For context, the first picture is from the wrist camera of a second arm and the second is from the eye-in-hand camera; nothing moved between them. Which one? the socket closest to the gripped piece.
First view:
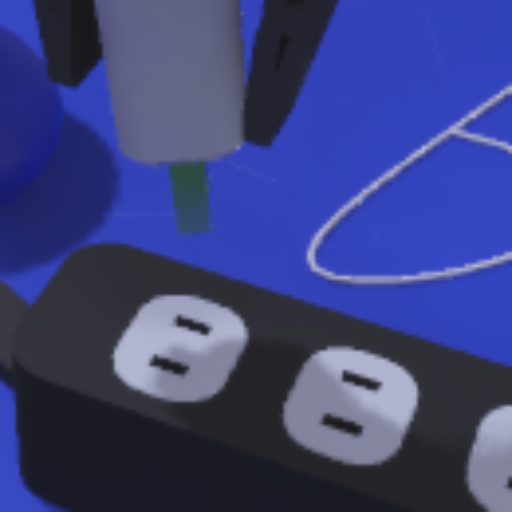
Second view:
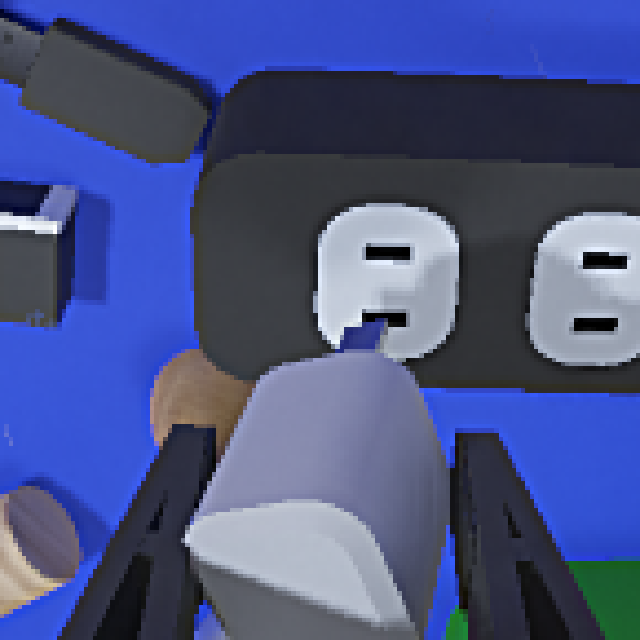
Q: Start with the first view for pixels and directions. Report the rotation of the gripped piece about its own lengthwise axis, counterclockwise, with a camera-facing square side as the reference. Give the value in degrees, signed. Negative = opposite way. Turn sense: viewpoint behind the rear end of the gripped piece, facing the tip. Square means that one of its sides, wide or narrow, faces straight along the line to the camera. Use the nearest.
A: -4

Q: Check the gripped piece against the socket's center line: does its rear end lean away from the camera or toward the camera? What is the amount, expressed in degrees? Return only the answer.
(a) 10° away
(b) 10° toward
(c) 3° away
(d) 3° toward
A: c

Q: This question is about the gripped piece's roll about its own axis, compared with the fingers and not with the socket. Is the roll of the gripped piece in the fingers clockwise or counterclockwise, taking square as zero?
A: counterclockwise

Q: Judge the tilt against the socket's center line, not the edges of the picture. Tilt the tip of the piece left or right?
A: Left

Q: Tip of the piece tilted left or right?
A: Right

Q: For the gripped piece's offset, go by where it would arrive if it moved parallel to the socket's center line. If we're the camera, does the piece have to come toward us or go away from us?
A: toward us

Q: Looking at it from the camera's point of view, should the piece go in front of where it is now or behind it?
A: front

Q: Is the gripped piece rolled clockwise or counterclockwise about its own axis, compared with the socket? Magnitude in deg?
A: counterclockwise, 22°

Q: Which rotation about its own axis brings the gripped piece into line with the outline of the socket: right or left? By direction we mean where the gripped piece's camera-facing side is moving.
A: left

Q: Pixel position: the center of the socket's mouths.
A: (180, 345)

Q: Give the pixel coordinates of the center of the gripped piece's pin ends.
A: (194, 212)

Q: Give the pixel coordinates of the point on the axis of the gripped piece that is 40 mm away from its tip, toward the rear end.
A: (171, 10)

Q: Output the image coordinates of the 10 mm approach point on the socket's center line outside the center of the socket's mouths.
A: (184, 309)

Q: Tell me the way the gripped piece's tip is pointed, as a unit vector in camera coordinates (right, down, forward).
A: [0.14, 0.69, 0.71]

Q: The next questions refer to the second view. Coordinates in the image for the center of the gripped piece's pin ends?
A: (382, 363)

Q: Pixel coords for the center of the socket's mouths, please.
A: (387, 286)

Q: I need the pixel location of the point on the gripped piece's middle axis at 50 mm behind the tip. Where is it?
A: (303, 603)

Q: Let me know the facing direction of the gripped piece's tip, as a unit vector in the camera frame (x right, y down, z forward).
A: [0.23, -0.49, 0.84]

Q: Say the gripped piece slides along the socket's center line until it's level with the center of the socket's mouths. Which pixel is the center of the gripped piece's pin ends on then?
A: (380, 261)

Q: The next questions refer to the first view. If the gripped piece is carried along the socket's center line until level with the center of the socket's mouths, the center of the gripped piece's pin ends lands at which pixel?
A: (183, 328)
